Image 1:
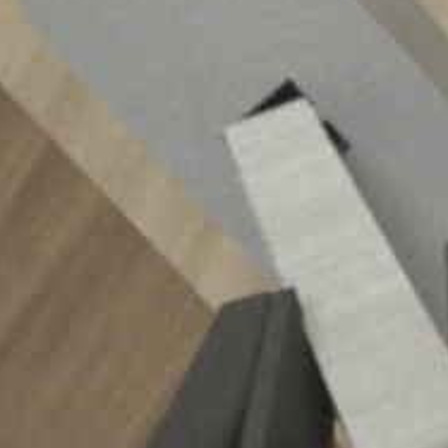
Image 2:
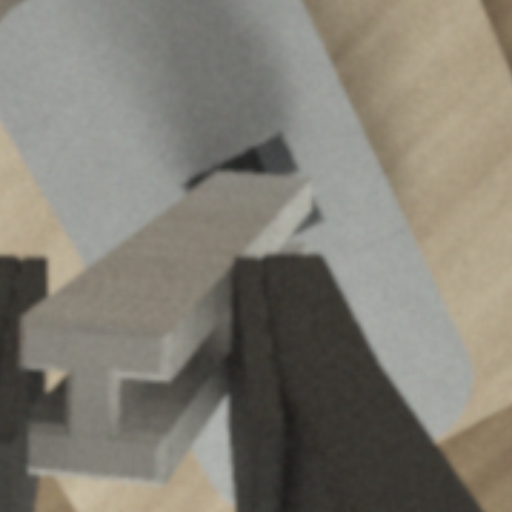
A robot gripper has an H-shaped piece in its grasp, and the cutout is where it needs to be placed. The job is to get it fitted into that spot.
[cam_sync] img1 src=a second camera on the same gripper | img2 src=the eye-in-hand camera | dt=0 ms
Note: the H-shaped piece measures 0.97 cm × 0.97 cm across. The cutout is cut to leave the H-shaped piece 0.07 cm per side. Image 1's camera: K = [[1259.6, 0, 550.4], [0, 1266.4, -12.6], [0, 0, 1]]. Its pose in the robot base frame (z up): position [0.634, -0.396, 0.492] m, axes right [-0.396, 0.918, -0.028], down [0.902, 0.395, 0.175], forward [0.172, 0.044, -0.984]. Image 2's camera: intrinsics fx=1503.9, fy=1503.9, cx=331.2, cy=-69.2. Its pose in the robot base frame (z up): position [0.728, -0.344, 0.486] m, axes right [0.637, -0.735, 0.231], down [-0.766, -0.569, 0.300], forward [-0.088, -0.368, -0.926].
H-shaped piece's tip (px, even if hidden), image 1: (275, 146)
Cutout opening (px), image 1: (286, 143)
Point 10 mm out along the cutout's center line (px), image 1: (265, 170)
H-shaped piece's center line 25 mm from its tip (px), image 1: (329, 259)
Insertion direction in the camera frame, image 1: [0.03, -0.18, 0.98]
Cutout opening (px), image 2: (253, 201)
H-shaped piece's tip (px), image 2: (263, 221)
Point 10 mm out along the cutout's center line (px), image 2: (273, 250)
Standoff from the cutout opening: 3.0 mm
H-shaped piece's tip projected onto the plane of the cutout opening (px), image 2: (258, 207)
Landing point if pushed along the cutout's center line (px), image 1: (281, 138)

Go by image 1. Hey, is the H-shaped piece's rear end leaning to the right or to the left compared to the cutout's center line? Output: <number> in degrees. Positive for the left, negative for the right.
-25

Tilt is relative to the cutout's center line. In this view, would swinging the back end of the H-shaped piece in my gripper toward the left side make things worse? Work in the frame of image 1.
No

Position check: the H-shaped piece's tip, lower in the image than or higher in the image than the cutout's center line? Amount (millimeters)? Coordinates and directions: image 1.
Higher, 0.6 mm

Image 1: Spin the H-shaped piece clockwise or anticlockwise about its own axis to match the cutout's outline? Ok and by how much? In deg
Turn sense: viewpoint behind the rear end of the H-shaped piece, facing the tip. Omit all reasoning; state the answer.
Anticlockwise, 27°

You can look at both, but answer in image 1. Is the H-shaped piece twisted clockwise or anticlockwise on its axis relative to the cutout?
Clockwise

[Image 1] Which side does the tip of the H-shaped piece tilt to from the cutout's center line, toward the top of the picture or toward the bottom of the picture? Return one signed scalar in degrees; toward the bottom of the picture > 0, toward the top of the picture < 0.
-11

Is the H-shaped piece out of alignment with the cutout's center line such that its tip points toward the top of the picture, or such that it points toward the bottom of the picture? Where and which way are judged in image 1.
Up
